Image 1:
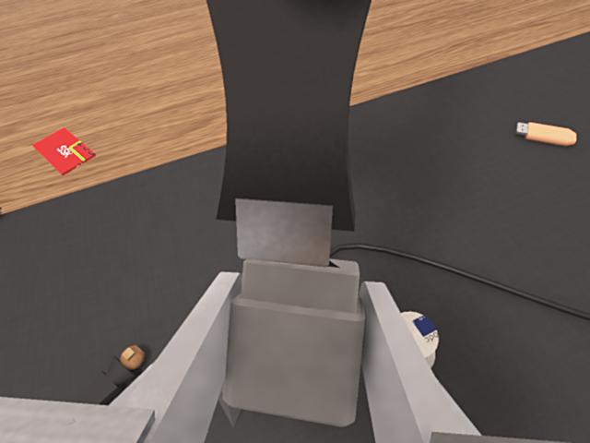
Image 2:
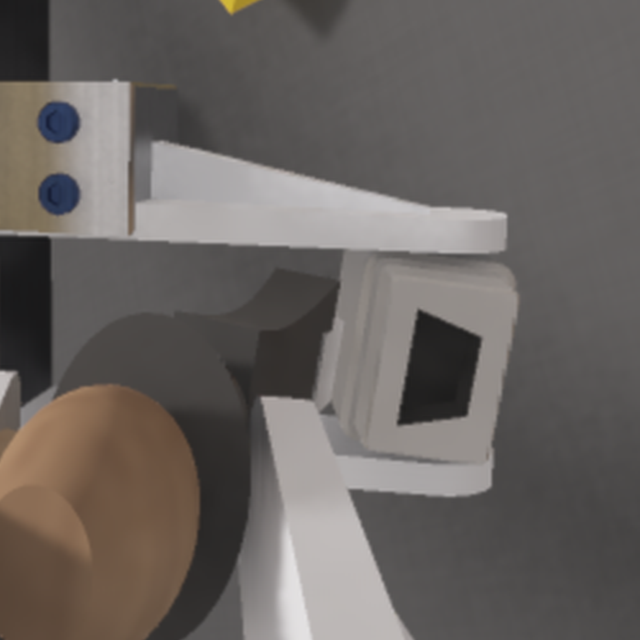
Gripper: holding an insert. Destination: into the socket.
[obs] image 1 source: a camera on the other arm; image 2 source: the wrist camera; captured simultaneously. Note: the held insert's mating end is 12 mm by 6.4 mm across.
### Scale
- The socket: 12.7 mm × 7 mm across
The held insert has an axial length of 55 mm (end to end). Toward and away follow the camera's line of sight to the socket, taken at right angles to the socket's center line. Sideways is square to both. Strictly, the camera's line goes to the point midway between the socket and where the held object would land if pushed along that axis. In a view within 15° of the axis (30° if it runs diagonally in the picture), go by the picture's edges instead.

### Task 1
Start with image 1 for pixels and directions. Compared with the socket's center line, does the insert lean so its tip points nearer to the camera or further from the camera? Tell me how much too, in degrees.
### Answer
19° further
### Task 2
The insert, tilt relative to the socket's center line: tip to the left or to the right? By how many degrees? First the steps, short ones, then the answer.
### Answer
Tip at [287, 252]
20 mm back along its center line: [289, 98]
If it were straight, that would be at [300, 105]
The difference has a component of 9.6 px to the left
At about 7.93 px/mm, that's 9.6 / 7.93 = 1.2 mm
Its rear end leans asin(1.2 / 20) = 3° that way, so its tip points to the right
Final answer: 3° right
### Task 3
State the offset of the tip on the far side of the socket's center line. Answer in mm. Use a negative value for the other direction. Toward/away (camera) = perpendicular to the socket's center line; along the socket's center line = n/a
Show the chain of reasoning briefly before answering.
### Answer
Image 1: tip at [287, 252], socket at [304, 260]
Image 2: tip at [306, 353], socket at [440, 372]
Let g be the gap along the axis, d the offset away from image 1's camera, and s the offset to the right in image 1
s ≈ -2.8 mm
In image 1 it looks 0.9 mm out along the axis: 0.99 g + 0.14 d = 0.9
In image 2 it looks -9.2 mm across the axis (right is positive): 0.79 d - 0.62 s = -9.2
Solving: g = 2.9 mm, d = -13.8 mm
Final answer: -13.8
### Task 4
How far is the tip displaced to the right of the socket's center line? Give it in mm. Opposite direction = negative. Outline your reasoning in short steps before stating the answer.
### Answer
Tip at [287, 252], socket at [304, 260]
Gap along the axis ≈ 3.0 mm
Pushed straight in, it lands at [285, 273]
Its miss has a component of 17.8 px to the left
Scale that way ≈ 6.38 px/mm
Offset = 17.8 / 6.38 = 2.8 mm
Final answer: -2.8
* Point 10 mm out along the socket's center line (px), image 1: [310, 204]
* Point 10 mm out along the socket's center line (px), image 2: [465, 404]
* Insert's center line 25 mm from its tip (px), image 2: [227, 416]
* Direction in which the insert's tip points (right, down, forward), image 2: [0.38, -0.11, 0.92]
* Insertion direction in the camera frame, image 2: [0.06, -0.18, 0.98]
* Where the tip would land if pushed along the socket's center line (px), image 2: [303, 345]
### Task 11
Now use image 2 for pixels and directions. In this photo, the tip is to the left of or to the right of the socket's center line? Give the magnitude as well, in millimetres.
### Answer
10.7 mm left
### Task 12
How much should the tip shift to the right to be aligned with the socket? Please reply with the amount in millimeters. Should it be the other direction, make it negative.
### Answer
10.7
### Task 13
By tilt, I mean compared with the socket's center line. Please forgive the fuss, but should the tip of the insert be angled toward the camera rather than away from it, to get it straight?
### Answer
Yes
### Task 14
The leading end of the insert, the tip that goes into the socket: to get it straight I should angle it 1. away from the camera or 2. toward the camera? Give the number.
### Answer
2
